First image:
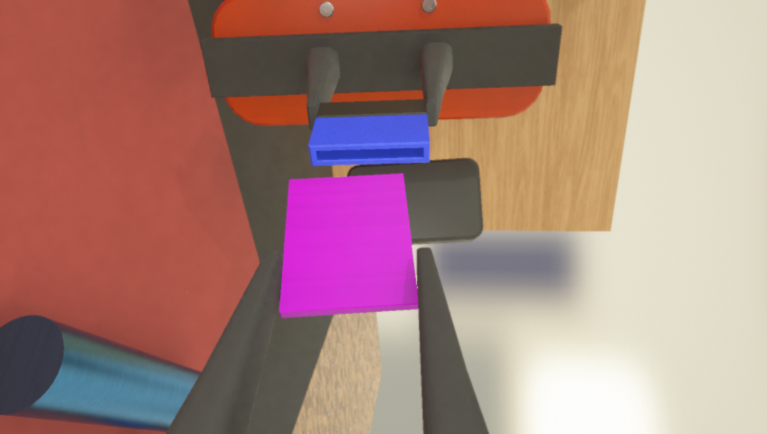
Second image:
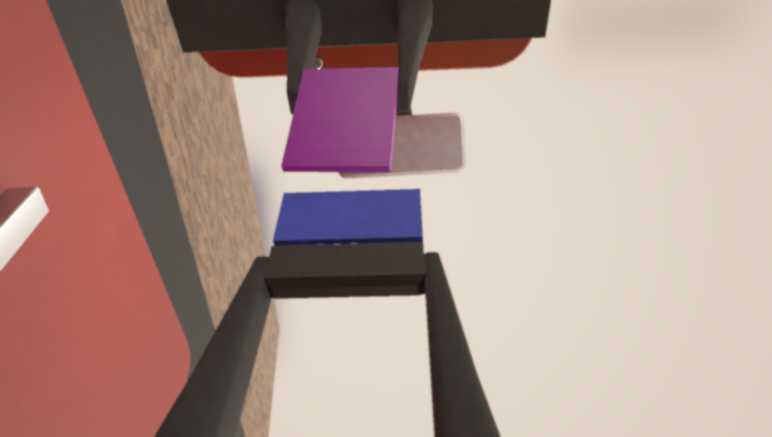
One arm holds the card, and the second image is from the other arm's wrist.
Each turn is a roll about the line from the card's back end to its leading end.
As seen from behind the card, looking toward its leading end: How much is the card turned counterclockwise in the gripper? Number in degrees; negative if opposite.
-2
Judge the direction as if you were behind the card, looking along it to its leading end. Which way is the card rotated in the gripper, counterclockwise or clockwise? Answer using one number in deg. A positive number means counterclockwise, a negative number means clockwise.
-2
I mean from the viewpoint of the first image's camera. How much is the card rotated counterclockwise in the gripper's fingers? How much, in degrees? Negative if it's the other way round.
-2
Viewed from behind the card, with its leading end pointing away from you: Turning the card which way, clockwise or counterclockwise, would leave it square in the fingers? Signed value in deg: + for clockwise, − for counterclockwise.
-2
